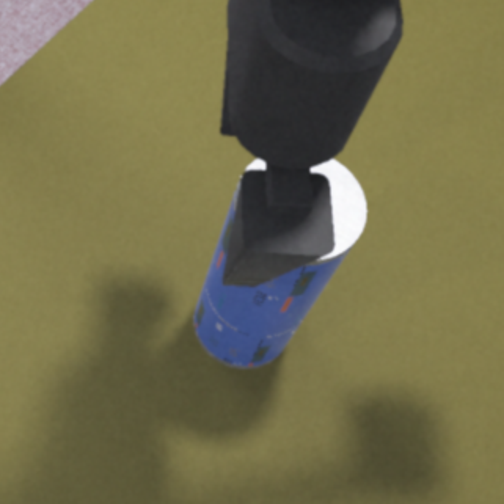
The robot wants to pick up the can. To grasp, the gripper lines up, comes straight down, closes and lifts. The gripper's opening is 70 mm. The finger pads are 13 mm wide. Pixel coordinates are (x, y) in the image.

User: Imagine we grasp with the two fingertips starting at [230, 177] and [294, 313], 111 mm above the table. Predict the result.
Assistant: It's held firmly, and lifts cleanly.
